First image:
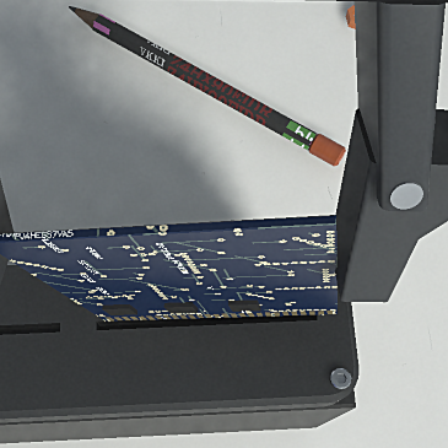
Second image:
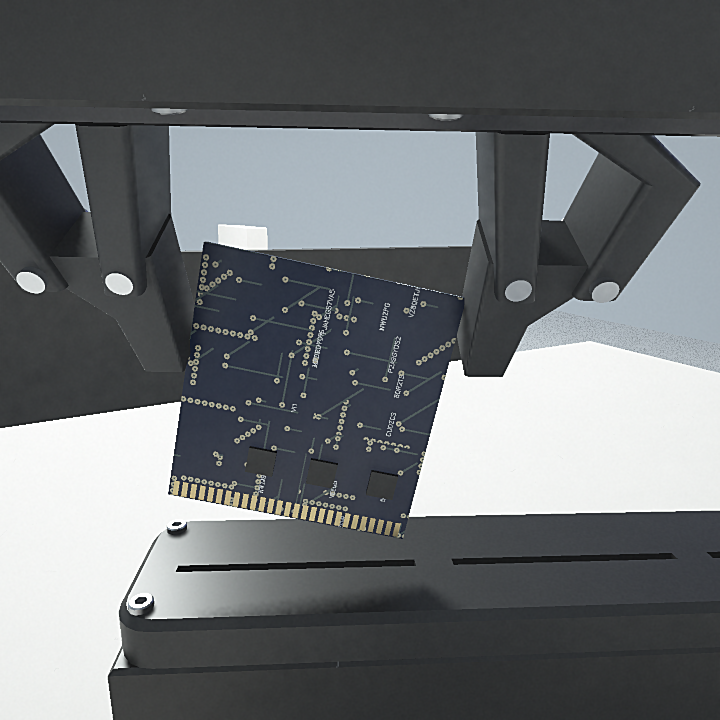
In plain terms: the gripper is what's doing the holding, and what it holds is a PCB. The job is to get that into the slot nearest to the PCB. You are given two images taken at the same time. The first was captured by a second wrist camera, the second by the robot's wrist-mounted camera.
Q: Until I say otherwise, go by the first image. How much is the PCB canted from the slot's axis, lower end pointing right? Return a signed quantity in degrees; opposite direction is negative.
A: 11
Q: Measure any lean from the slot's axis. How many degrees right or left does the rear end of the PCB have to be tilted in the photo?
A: 11° right.
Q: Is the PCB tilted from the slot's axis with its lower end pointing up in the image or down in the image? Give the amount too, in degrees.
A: 1° up
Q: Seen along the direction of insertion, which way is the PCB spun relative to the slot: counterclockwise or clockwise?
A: It's spun clockwise.
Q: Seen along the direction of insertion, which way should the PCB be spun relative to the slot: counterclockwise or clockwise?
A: It should be spun counterclockwise.
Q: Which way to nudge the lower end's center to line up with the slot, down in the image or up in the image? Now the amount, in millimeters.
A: 1.5 mm up
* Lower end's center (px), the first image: [217, 314]
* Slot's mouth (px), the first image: [207, 320]
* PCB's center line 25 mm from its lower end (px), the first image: [196, 286]
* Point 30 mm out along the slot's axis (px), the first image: [207, 287]
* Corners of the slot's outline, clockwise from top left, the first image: [96, 321], [316, 311], [317, 320], [96, 330]
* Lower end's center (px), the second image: [287, 515]
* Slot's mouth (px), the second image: [297, 565]
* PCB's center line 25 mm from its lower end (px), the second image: [307, 417]
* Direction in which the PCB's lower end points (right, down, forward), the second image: [-0.21, 0.95, 0.24]
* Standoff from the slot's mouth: 12.5 mm
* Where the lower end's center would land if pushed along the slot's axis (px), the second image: [288, 561]
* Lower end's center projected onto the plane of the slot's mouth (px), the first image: [216, 326]
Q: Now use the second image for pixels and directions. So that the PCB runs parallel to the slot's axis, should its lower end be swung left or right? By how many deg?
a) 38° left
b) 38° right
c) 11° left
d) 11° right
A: d
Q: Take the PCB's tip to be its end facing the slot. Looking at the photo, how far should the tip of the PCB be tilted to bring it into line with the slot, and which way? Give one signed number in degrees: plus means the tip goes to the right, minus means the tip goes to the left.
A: 11°
